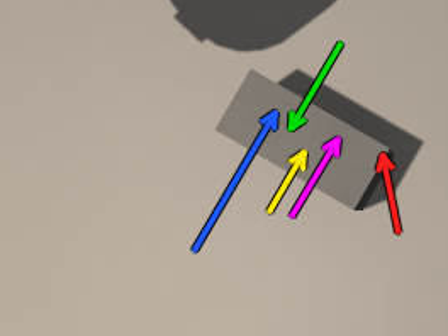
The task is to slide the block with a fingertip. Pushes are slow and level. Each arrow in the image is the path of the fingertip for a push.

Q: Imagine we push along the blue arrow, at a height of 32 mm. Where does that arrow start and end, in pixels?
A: From (194, 249) to (275, 113)

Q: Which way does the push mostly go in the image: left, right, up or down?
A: up

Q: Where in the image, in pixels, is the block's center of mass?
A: (310, 143)

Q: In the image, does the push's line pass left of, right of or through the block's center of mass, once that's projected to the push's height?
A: Left of it

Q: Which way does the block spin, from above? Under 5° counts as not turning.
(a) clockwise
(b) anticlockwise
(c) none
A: a
